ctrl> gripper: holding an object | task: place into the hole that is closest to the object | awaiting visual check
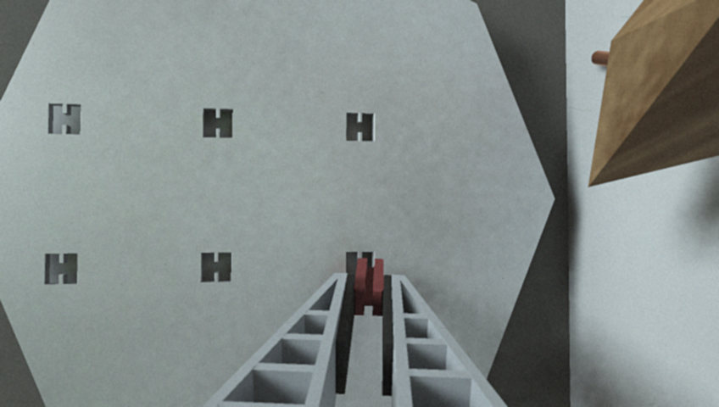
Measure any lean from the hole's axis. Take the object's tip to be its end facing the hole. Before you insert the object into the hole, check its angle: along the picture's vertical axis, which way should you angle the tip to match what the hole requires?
Down
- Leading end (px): [370, 269]
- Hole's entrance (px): [360, 266]
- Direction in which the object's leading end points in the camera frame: [0.05, -0.25, 0.97]
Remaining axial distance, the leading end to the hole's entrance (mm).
Unclear when looking along the axis: probably 1 to 20 mm. A look from the side would help.
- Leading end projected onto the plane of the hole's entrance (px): [368, 268]
